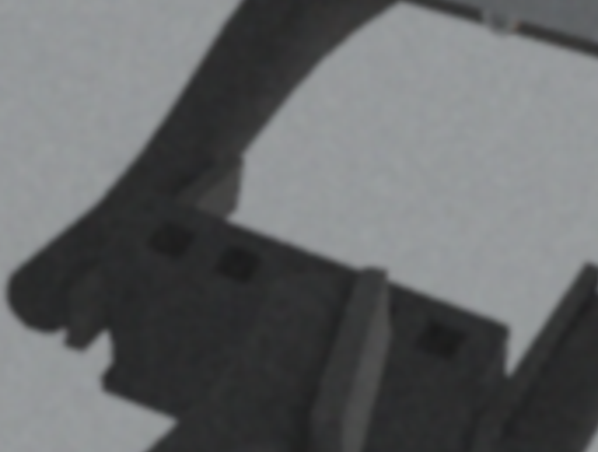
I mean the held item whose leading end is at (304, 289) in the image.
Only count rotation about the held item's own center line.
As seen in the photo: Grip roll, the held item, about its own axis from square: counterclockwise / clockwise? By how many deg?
4° clockwise

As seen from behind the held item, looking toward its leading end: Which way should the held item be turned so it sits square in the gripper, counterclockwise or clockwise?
Clockwise
